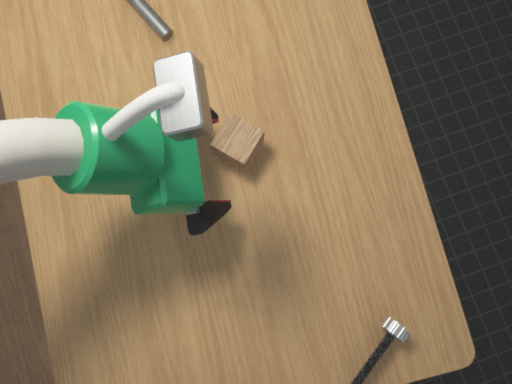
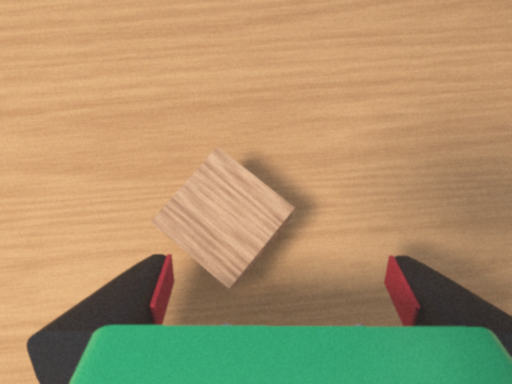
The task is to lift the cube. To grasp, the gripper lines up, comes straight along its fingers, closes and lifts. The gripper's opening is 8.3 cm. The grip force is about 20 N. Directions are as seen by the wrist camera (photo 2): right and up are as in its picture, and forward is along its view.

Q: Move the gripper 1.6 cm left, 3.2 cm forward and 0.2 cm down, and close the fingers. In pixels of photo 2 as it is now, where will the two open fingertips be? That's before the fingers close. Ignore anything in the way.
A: (153, 258) and (329, 259)

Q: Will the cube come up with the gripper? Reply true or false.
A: false

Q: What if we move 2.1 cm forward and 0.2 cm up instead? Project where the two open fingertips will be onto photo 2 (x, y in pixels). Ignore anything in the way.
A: (183, 253) and (370, 254)

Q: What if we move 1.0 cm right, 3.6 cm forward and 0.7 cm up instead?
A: (209, 237) and (381, 238)
